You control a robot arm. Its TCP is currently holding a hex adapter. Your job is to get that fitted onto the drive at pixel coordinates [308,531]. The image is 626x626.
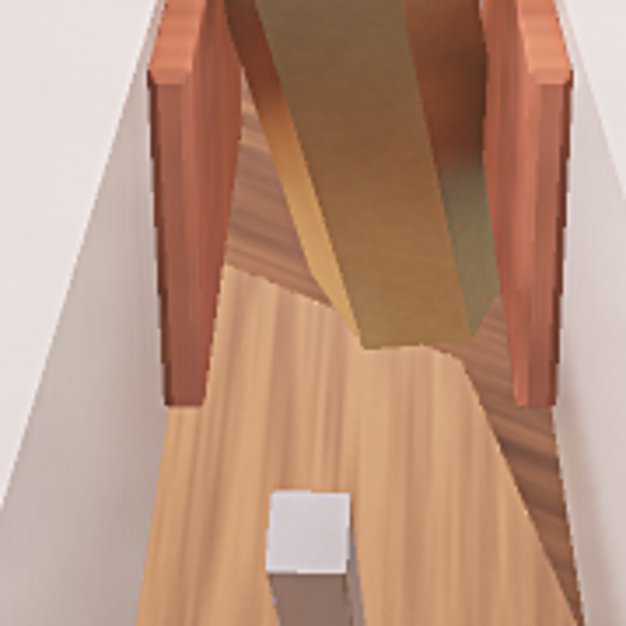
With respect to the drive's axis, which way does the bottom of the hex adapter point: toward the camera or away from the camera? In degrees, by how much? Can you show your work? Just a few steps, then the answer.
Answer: Bottom at (414, 264)
20 mm back along its center line: (370, 87)
If it were straight, that would be at (407, 86)
The difference has a component of 4.6 px away from the camera
At about 14.19 px/mm, that's 4.6 / 14.19 = 0.3 mm
Its back end leans asin(0.3 / 20) = 1° that way, so its bottom points toward the camera
=> 1° toward
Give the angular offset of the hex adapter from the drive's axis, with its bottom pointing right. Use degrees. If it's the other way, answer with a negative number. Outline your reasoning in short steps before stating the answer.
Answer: Bottom at (414, 264)
20 mm back along its center line: (370, 87)
If it were straight, that would be at (407, 86)
The difference has a component of 36.2 px left
At about 17.33 px/mm, that's 36.2 / 17.33 = 2.1 mm
Its back end leans asin(2.1 / 20) = 6° that way, so its bottom points right
=> 6
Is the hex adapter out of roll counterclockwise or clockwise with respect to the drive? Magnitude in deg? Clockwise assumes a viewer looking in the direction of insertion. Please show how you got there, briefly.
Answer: Across its bottom, its midline runs from (336, 232) to (495, 297)
Matched to the drive, that would run from (325, 267) to (504, 261)
So it's rolled about 26° clockwise
=> 26° clockwise
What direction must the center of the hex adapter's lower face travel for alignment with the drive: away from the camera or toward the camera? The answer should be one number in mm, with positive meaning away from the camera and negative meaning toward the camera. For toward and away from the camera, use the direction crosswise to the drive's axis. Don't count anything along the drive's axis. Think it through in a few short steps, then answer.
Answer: Bottom at (414, 264), drive at (308, 531)
Gap along the axis ≈ 32.3 mm
Pushed straight on, it lands at (422, 469)
Its miss has a component of 49.2 px away from the camera
Scale that way ≈ 12.38 px/mm
Offset = 49.2 / 12.38 = 4.0 mm
=> -4.0
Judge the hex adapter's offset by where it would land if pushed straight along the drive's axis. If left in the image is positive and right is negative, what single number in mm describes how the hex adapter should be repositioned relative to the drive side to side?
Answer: +9.6 mm
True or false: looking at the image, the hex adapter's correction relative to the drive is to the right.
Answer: False
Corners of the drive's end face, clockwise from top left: (271, 491), (350, 493), (346, 574), (264, 571)
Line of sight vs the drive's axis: 22°
